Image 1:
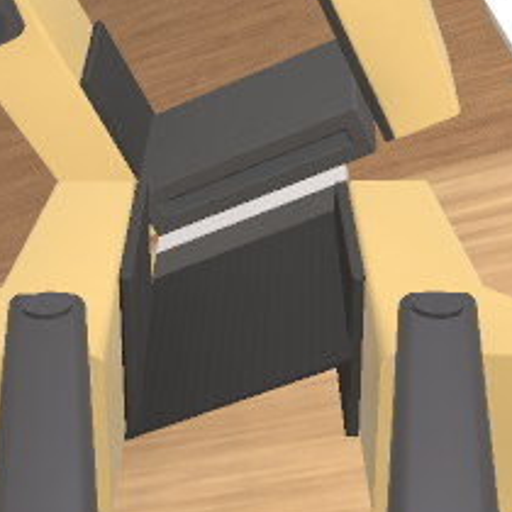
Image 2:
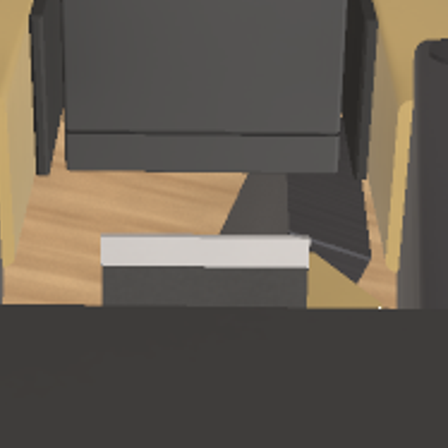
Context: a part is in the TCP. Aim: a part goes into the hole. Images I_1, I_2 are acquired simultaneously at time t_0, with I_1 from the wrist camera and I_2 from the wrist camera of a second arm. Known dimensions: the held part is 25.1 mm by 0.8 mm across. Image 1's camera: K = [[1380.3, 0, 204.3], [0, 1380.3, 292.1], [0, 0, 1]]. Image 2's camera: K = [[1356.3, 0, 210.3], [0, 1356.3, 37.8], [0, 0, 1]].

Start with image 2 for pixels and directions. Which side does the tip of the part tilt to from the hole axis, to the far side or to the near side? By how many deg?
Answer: 0°

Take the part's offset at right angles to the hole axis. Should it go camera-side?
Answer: No.

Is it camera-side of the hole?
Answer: Yes.

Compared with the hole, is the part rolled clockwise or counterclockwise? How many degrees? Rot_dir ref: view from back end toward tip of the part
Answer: 0°

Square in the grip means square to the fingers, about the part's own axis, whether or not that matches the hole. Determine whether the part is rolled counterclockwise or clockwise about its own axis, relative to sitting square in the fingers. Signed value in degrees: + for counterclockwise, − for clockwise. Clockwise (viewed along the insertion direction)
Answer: +25

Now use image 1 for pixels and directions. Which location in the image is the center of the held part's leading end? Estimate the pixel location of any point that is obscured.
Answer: (251, 203)

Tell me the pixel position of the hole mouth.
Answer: (253, 174)

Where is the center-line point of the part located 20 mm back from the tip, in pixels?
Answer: (244, 293)

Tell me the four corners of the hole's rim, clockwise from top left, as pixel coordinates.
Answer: (160, 204), (344, 130), (350, 143), (166, 216)

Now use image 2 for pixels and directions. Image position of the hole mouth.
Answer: (201, 159)

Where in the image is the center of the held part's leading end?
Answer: (205, 236)

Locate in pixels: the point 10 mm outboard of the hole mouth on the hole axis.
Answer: (200, 233)

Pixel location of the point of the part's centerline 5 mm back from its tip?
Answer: (204, 271)

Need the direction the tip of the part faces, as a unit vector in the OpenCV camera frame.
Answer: [0.01, -0.93, -0.38]

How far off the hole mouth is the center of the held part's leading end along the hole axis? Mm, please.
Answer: 10 mm

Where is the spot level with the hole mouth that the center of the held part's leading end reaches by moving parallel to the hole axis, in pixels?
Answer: (206, 163)

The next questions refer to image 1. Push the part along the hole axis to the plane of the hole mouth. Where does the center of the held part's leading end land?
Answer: (254, 166)

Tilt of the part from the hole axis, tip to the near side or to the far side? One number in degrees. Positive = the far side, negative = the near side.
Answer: 0

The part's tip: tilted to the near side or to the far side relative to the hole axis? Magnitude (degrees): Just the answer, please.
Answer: 0°
